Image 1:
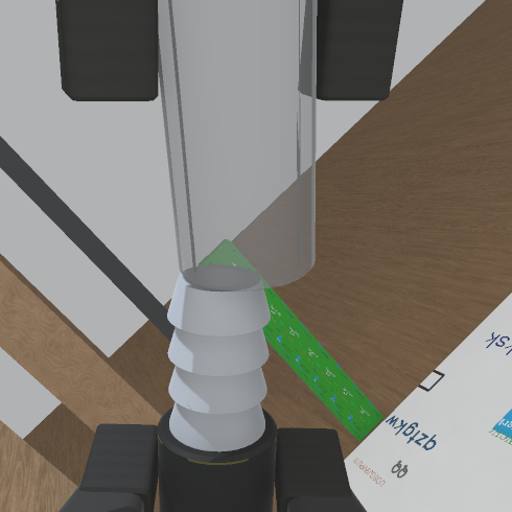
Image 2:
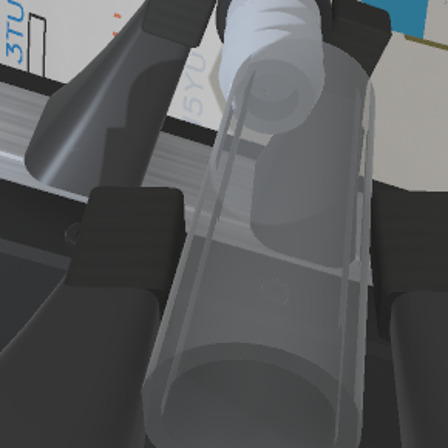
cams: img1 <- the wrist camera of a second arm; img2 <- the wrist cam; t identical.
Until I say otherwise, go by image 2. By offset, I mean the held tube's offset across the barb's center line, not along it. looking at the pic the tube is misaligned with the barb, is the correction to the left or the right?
to the left

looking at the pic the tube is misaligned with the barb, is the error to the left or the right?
to the right

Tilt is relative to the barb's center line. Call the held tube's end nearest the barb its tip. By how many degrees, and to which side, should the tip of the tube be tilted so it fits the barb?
6° to the left

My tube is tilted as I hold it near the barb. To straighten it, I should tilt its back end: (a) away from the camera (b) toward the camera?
b

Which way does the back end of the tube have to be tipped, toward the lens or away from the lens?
Toward the lens
